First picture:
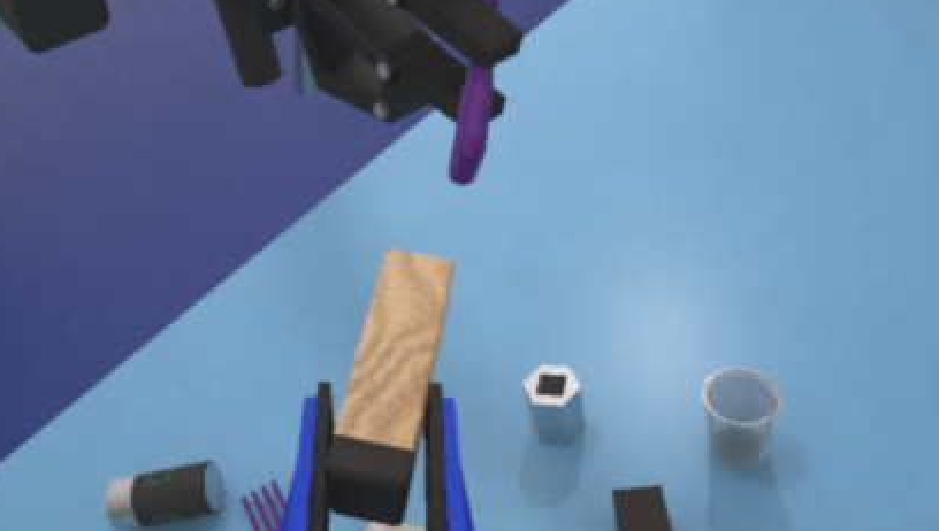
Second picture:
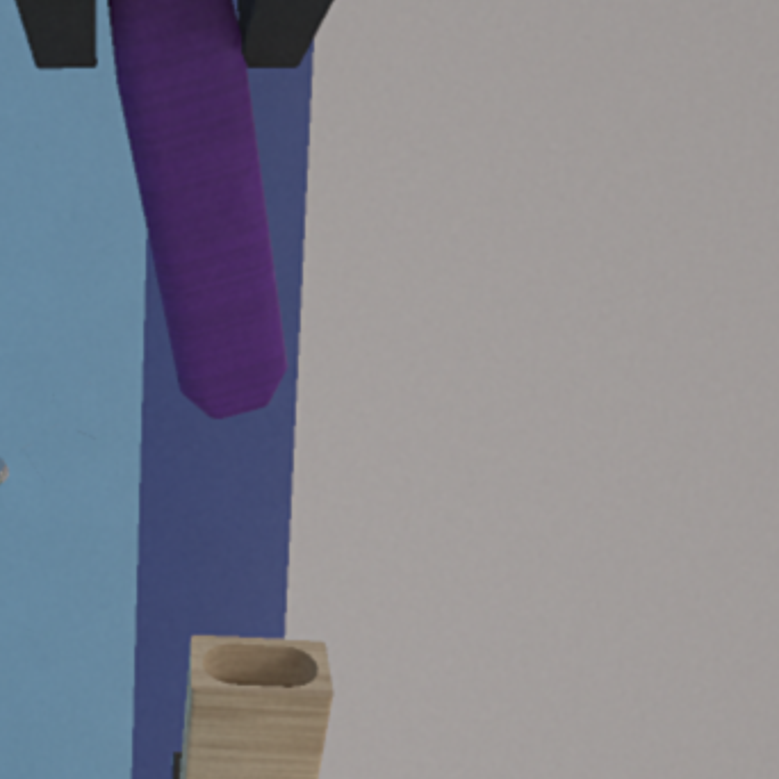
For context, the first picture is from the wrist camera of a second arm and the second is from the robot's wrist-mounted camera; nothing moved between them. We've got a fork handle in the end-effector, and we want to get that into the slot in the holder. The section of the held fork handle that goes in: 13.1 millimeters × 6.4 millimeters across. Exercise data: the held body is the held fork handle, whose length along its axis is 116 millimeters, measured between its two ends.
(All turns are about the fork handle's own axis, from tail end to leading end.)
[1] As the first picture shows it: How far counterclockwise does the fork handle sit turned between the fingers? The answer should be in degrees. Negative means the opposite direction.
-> -7
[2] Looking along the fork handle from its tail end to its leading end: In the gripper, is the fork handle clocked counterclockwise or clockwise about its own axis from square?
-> counterclockwise
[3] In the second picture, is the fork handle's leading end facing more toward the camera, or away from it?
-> away
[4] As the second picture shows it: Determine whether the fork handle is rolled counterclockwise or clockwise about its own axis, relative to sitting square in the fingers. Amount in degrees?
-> 7° counterclockwise
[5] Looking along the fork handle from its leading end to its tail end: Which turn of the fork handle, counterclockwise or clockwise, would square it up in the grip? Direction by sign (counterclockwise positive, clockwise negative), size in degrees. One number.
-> 7
